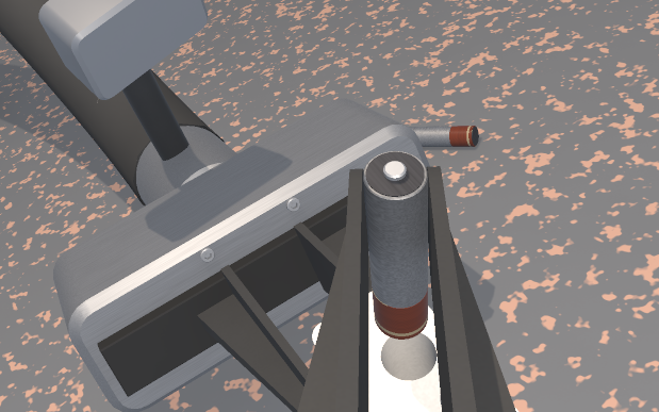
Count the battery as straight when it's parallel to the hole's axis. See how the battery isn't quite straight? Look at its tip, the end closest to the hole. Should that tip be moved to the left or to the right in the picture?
Right
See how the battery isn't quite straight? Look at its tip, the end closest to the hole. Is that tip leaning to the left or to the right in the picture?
Left
